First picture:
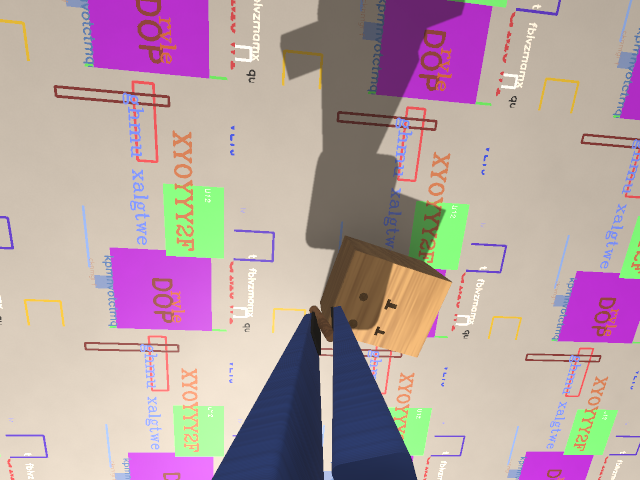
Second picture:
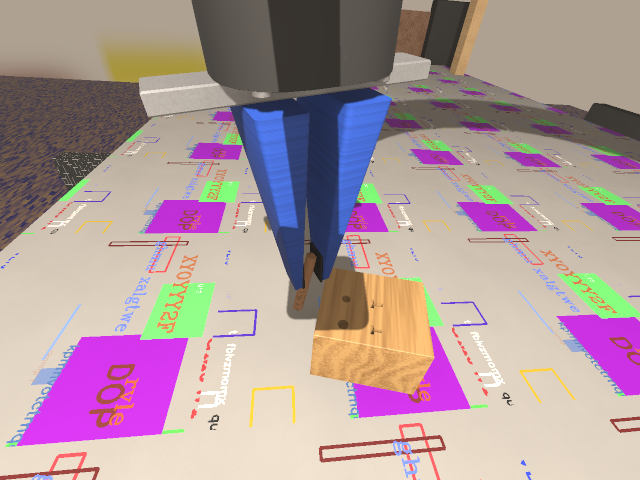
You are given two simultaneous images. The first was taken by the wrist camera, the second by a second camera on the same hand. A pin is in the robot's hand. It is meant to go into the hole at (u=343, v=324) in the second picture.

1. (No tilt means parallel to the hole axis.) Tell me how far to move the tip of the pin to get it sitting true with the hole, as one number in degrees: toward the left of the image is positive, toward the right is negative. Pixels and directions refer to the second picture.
-8.7°
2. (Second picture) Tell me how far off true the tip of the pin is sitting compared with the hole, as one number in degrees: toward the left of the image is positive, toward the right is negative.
8.7°
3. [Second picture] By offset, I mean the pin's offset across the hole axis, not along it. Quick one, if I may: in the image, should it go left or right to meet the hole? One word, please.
right
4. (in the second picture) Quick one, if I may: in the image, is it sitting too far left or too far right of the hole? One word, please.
left
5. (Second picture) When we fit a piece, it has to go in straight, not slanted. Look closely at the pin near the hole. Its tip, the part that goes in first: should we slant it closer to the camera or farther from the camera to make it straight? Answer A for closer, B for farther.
B
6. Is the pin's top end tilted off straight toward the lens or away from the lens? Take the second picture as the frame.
Away from the lens, 8.6 degrees.
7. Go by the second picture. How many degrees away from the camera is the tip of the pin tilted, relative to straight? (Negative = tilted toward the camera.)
-8.6°
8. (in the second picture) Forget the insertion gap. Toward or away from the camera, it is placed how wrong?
Too far away from the camera
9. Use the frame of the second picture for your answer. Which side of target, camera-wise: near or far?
Far.
